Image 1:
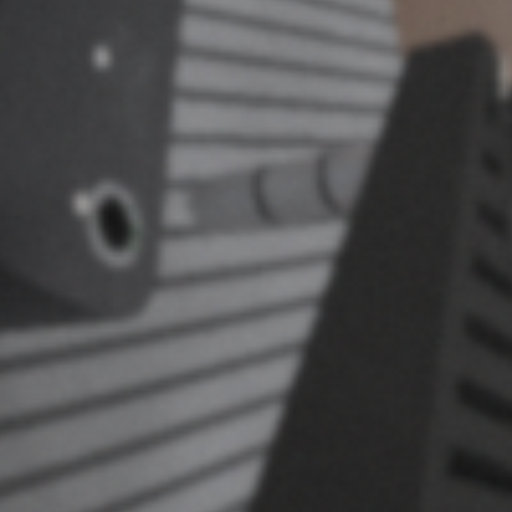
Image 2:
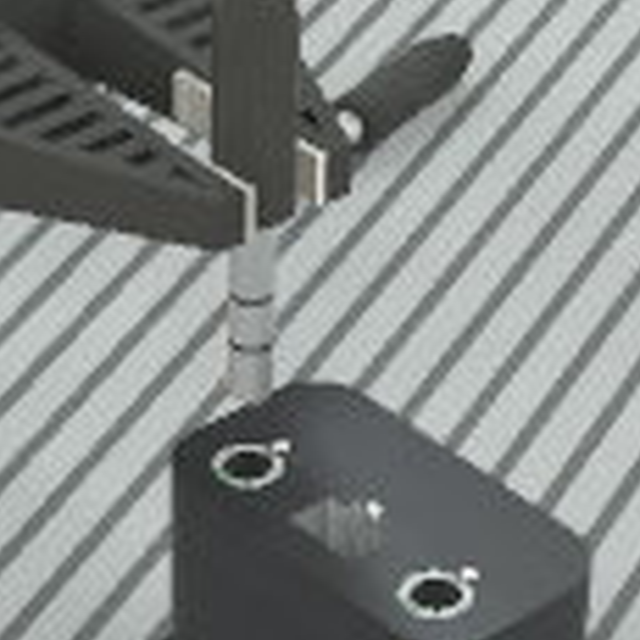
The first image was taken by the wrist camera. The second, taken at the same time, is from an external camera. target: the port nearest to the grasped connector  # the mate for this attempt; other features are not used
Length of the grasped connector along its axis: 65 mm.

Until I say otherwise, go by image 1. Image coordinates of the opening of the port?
(114, 224)
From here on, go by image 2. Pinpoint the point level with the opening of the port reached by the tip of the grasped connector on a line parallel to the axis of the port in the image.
(249, 465)
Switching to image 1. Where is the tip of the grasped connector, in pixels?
(199, 207)
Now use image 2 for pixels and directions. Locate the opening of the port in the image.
(248, 465)
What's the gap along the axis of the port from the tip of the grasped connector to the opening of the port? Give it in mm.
12 mm
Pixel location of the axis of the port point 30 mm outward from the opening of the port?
(249, 282)
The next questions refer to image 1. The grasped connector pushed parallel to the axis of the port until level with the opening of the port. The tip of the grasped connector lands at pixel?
(114, 222)
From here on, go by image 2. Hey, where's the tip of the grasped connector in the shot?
(250, 395)
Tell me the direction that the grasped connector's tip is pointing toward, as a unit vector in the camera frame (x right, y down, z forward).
[-0.06, 0.81, 0.58]
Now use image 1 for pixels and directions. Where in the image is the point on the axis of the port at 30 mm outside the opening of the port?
(346, 181)
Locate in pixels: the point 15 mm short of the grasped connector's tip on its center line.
(319, 184)
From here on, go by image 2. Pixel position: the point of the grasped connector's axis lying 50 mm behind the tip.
(255, 72)
